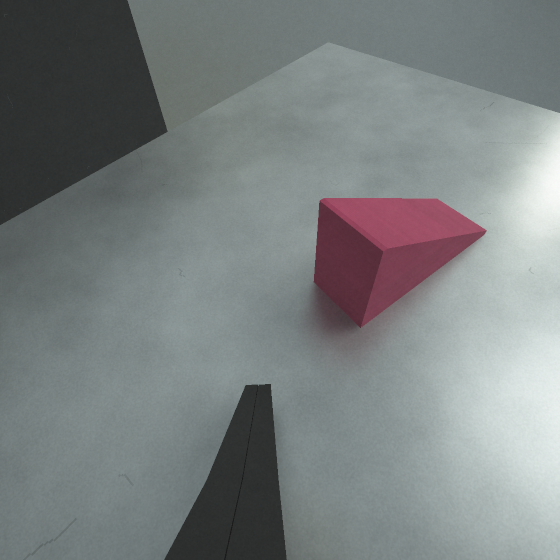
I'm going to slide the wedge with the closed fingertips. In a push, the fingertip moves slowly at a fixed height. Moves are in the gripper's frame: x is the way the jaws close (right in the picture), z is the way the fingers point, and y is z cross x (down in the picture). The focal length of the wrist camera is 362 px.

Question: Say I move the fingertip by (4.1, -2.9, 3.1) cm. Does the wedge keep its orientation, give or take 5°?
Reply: Yes.
